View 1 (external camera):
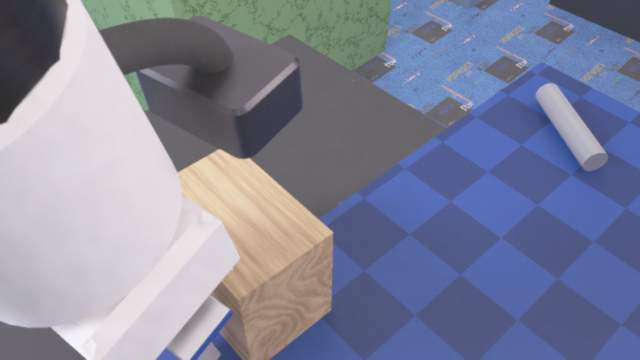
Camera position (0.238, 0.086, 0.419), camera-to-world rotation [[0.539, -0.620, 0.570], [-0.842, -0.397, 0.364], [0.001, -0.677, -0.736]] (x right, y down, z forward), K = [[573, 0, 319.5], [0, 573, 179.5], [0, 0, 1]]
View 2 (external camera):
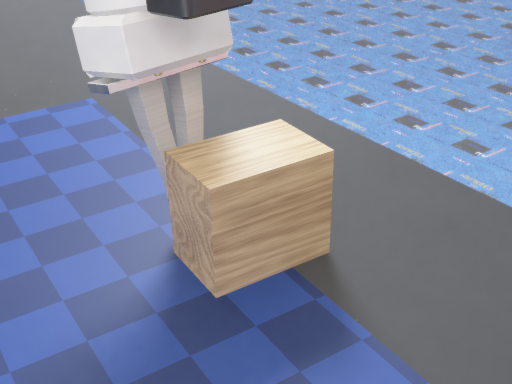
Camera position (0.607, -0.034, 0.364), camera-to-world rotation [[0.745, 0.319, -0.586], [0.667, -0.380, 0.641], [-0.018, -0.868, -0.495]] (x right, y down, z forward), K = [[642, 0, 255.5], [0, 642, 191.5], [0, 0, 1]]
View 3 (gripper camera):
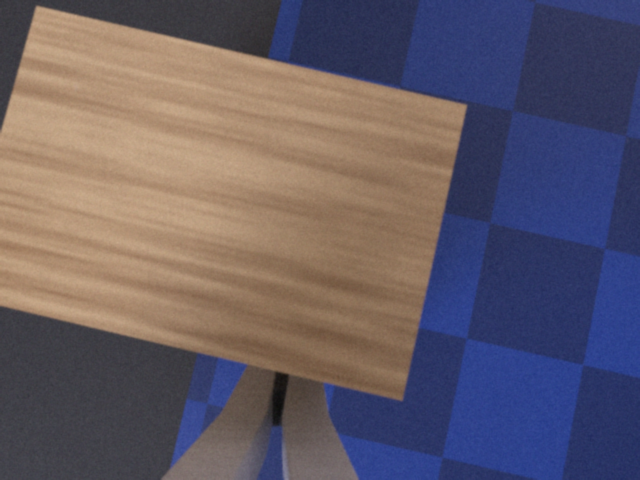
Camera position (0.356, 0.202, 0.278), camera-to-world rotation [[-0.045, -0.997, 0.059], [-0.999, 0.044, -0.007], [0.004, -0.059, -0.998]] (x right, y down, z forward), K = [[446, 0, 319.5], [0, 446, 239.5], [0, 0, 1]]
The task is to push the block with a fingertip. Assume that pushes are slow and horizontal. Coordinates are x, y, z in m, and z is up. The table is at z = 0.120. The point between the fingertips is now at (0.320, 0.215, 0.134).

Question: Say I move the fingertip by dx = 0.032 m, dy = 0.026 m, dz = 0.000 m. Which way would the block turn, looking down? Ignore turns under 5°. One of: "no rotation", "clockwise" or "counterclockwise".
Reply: clockwise

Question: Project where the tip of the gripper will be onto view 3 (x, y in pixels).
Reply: (197, 285)
